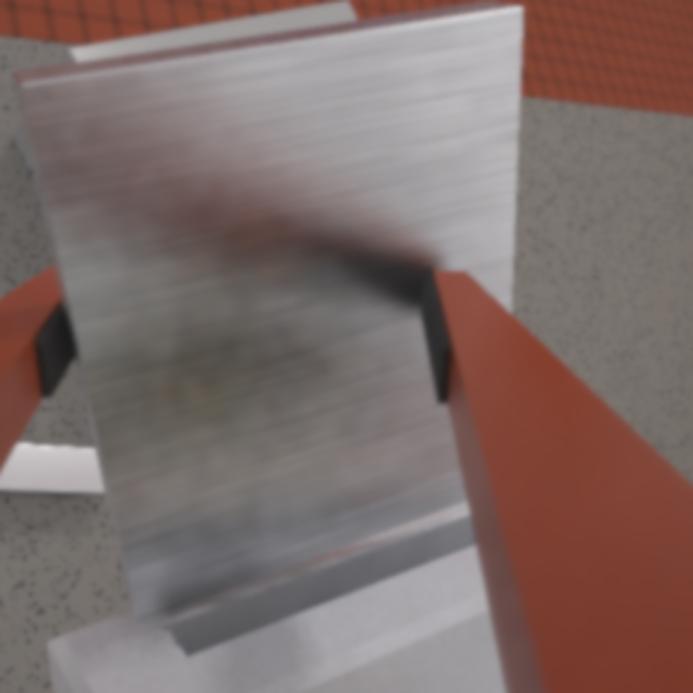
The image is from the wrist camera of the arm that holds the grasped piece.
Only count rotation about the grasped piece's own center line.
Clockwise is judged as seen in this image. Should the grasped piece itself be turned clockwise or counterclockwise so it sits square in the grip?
clockwise
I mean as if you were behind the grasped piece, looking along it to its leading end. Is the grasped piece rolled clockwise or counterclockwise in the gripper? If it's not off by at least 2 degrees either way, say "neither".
counterclockwise
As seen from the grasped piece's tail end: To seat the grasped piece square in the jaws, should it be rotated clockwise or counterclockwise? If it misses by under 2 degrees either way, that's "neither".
clockwise
